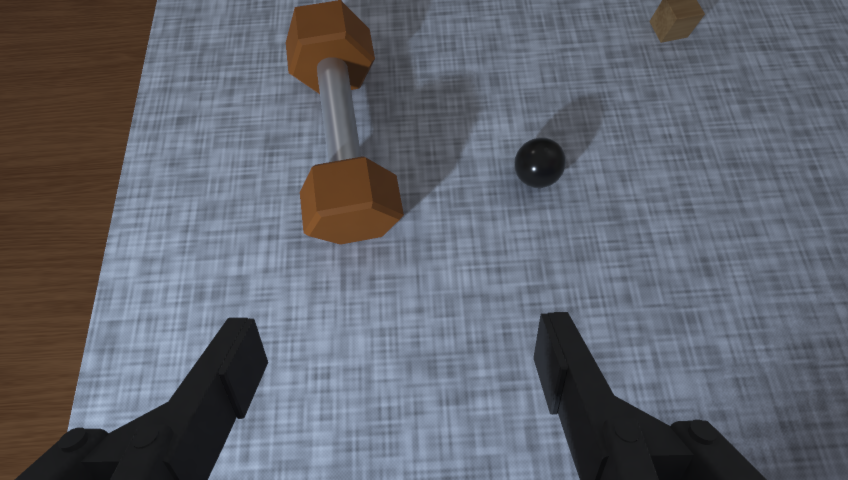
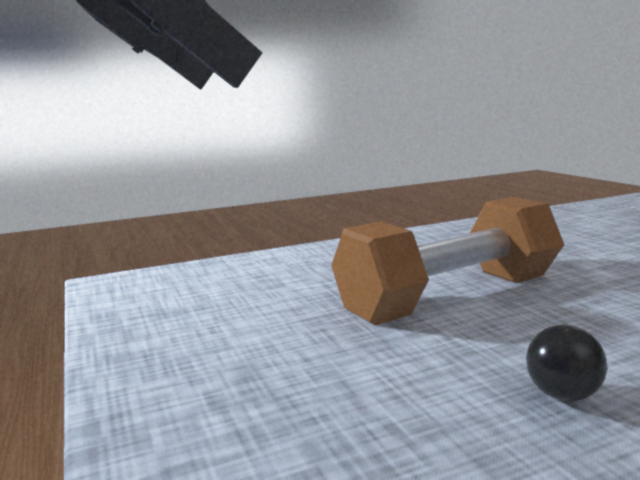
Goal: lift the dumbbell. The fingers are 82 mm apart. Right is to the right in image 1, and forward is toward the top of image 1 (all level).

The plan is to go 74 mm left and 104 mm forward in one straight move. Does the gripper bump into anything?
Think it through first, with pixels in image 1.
Path of the gripper's tip: (398, 338) to (211, 63)
Height above the table: 163 mm to 163 mm
Nothing is in the way.
Answer: No
